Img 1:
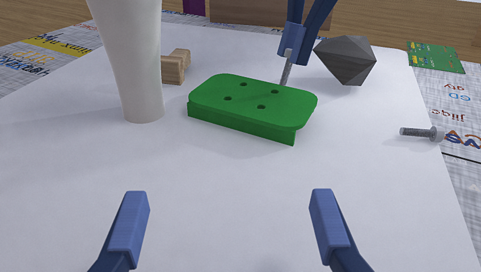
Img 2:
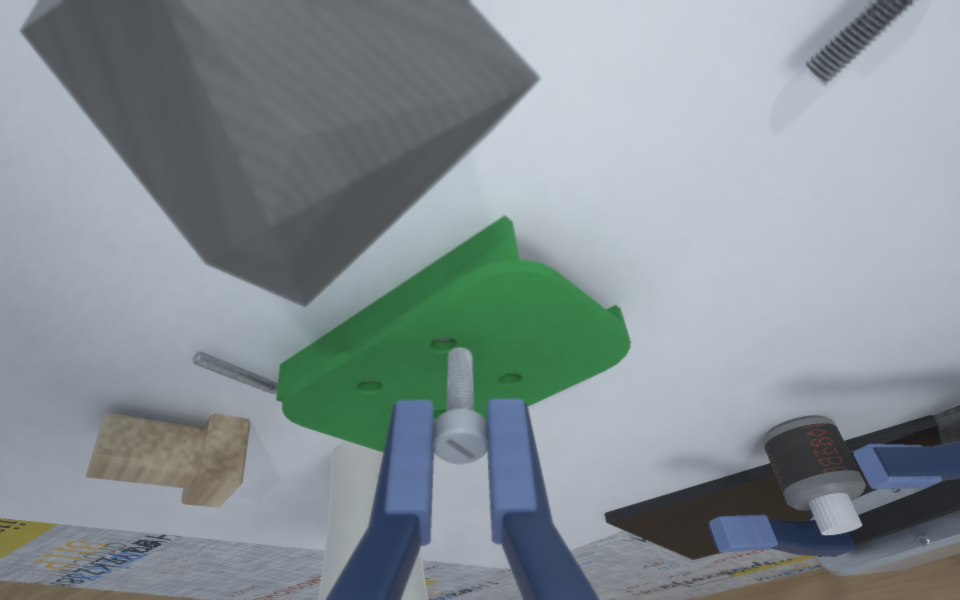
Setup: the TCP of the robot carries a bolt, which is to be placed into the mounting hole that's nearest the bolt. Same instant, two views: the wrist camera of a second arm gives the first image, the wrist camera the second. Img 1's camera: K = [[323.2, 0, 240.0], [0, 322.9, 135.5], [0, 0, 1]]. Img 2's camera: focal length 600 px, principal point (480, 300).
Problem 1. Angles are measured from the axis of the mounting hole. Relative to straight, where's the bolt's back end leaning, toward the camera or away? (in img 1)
It's leaning away from the camera.

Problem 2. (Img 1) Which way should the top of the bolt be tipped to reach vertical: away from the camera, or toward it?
toward

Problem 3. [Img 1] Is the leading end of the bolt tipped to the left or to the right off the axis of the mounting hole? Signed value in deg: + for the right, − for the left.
-11

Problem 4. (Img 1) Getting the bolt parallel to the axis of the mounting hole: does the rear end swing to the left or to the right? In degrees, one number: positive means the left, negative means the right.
+11

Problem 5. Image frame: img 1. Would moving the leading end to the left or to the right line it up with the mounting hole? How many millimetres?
left, 5.9 mm

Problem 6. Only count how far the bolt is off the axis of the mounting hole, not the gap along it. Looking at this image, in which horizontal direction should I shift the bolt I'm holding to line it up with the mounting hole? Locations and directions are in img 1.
To the left.
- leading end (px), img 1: (282, 85)
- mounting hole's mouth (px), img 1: (274, 91)
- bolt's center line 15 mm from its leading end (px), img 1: (288, 66)
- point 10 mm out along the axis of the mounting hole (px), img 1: (275, 79)
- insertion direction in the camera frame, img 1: [-0.02, 0.82, 0.57]
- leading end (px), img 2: (460, 356)
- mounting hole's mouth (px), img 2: (443, 345)
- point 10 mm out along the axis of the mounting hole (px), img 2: (446, 379)
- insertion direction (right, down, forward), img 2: [-0.11, -0.80, 0.60]
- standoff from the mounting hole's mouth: 6.5 mm
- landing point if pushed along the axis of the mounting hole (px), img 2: (457, 333)
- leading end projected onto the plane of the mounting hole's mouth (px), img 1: (281, 92)

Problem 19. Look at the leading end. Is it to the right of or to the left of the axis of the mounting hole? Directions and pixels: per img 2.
right

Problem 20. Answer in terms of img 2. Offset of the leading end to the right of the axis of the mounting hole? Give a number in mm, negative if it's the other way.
+3.8

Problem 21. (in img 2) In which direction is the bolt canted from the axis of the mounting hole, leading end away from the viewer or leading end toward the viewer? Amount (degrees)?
away, 15°

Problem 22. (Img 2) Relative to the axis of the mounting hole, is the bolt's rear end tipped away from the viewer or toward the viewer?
toward
